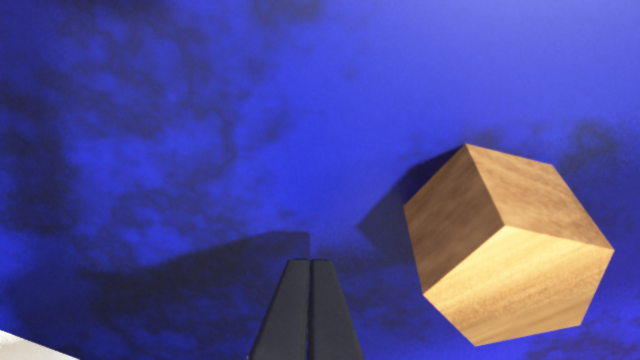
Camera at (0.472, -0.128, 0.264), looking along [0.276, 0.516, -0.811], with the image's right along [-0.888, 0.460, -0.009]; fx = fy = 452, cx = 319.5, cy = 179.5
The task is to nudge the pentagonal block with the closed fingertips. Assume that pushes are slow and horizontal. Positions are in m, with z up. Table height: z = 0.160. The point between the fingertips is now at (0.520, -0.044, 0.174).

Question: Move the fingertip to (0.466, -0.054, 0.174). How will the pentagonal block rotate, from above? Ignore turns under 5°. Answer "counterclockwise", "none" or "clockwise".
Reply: clockwise

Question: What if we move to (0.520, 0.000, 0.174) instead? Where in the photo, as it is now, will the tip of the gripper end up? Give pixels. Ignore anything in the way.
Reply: (371, 350)
